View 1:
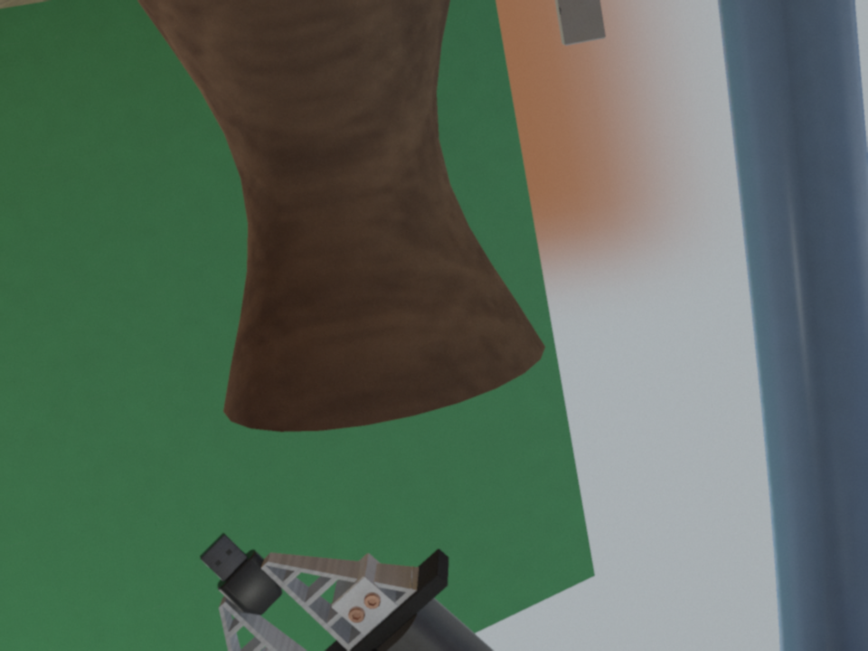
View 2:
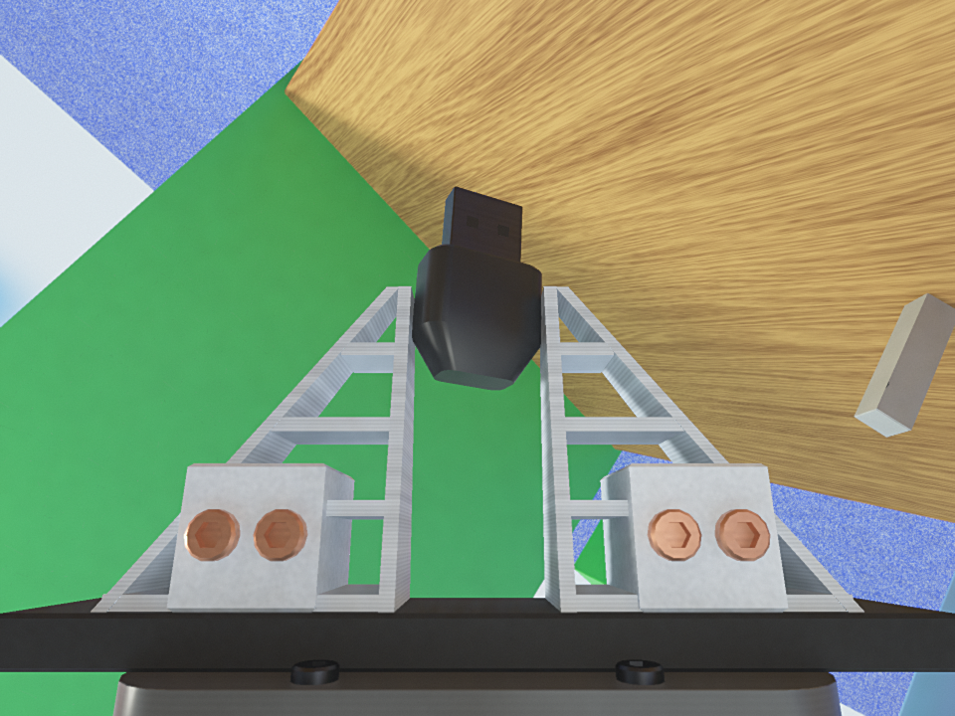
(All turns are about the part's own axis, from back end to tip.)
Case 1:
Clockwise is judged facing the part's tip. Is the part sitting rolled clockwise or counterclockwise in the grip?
counterclockwise

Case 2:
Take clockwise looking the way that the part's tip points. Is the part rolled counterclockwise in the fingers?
no

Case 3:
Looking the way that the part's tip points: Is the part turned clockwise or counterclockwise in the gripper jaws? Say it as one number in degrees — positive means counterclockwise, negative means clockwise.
-23

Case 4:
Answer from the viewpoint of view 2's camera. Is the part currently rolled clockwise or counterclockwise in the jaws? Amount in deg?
23 degrees clockwise

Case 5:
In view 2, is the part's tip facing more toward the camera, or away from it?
away
